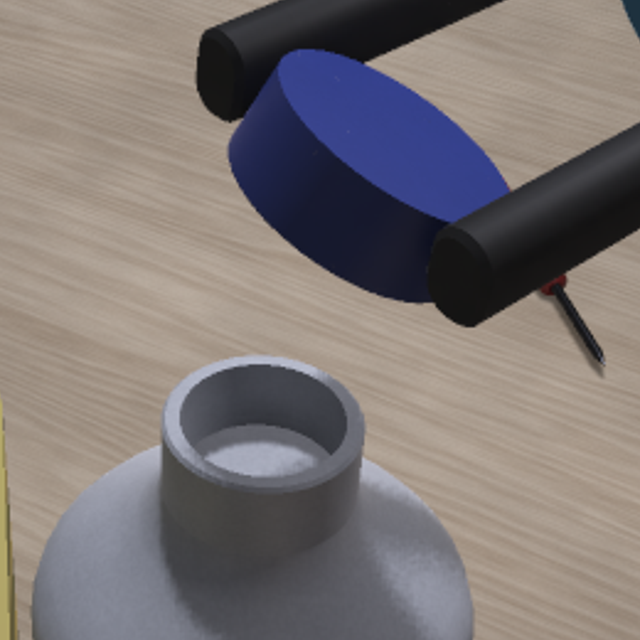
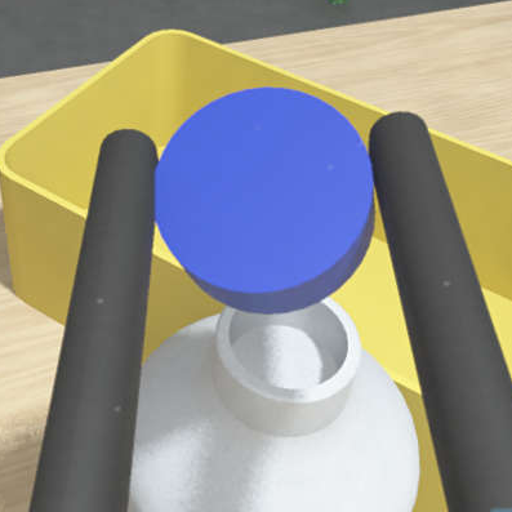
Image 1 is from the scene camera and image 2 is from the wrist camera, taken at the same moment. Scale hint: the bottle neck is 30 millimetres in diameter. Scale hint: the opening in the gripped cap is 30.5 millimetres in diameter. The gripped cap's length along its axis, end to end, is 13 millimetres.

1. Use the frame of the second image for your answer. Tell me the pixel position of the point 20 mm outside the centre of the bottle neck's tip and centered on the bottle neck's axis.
x=301, y=271
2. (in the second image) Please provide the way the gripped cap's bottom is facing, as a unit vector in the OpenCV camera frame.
[0.21, 0.44, 0.87]
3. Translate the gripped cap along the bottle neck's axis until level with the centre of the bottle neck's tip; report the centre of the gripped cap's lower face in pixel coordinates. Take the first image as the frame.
x=322, y=436
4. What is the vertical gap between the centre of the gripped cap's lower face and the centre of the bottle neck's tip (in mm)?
39.2
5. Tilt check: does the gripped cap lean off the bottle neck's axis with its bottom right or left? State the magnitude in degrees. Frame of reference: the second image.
10 degrees right
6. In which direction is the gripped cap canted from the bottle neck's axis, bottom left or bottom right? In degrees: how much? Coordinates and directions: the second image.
10 degrees right
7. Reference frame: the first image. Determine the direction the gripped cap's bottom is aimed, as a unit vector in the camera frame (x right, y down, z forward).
[-0.50, 0.73, 0.46]
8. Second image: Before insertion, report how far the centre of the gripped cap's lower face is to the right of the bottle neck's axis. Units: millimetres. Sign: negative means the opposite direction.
-7.2
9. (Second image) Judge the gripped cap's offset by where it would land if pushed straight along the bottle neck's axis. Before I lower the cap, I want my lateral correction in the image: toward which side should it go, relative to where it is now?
The right.
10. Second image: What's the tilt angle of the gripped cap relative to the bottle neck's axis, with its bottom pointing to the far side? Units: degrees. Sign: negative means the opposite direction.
26
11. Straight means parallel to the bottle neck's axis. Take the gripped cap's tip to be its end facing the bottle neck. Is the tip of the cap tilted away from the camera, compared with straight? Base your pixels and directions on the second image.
Yes
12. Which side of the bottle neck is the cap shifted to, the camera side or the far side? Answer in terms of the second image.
The camera side, 5.8 mm.
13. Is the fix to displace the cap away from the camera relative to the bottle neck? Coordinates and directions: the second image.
Yes
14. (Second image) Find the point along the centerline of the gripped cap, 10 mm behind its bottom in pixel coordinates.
x=262, y=191
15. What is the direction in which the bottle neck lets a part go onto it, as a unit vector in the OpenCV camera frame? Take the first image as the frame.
[-0.03, 0.82, 0.58]
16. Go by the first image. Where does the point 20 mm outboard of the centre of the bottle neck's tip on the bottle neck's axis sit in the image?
x=269, y=309
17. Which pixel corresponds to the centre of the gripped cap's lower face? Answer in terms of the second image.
x=271, y=213
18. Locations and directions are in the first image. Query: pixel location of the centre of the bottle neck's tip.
x=263, y=418
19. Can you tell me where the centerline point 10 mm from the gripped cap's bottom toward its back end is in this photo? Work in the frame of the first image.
x=385, y=152
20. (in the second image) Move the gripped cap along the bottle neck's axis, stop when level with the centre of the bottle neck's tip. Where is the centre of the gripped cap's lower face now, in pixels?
x=249, y=352
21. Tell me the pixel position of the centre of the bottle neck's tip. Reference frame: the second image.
x=288, y=336
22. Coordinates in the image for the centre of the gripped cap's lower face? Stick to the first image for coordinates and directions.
x=343, y=211
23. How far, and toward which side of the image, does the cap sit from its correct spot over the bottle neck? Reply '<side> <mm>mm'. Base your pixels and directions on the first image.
right 8.8mm
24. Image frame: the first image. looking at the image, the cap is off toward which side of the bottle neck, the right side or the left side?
the right side
